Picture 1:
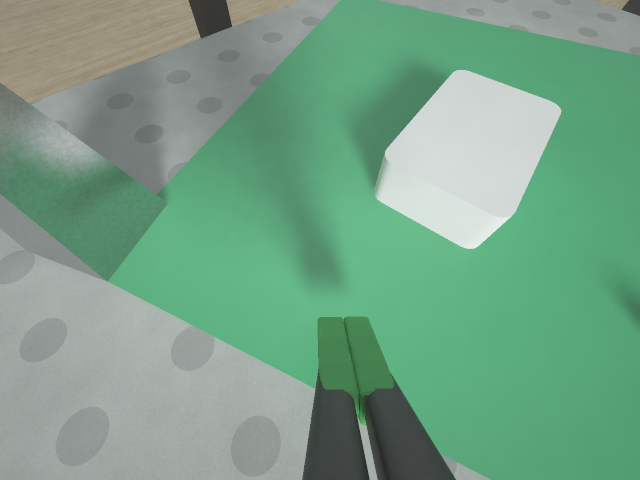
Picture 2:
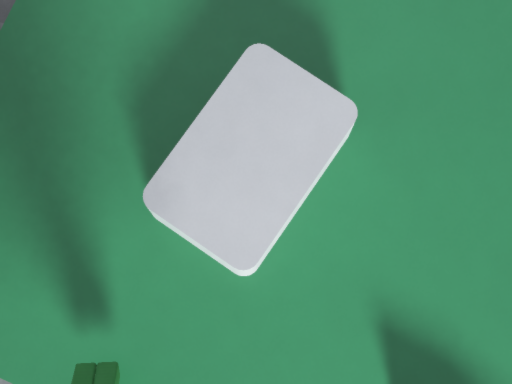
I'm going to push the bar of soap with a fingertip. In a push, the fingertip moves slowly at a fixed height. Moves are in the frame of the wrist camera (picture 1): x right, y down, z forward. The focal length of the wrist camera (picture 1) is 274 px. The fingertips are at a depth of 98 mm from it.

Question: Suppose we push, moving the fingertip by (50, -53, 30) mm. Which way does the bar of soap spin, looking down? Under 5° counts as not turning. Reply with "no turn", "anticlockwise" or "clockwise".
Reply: no turn

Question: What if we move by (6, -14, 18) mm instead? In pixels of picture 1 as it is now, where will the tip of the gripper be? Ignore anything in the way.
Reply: (353, 280)

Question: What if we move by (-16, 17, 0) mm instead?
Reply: (297, 376)

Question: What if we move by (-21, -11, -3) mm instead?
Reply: (283, 299)

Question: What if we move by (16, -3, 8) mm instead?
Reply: (382, 314)
